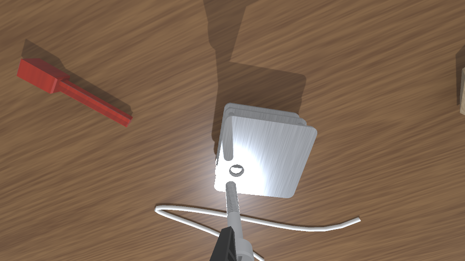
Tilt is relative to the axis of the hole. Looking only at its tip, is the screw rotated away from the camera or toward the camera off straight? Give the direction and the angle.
Away from the camera, 2°

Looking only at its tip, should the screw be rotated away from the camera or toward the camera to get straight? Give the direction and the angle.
Toward the camera, 2°

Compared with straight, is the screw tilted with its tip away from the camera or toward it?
It's tilted with its tip away from the camera.

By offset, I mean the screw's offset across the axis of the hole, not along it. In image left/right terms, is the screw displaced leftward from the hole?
Yes
